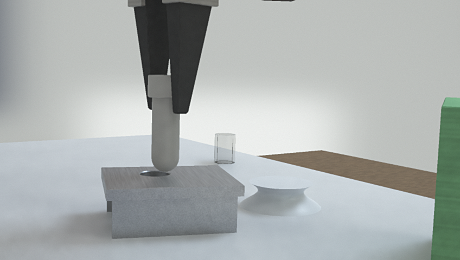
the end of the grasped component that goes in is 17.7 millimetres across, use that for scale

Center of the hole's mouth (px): (154, 173)
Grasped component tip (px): (165, 171)
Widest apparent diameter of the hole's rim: 30 px
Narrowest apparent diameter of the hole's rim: 6 px
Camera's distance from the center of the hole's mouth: 37.8 cm
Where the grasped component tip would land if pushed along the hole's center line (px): (165, 173)
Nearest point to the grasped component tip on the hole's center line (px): (154, 170)
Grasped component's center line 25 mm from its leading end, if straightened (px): (165, 132)
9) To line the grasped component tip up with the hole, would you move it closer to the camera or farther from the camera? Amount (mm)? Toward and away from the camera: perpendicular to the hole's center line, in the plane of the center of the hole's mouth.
Can't tell exactly from this view: somewhere between 10.0 mm closer and 4.0 mm farther. I'd look again from closer, or from another side.
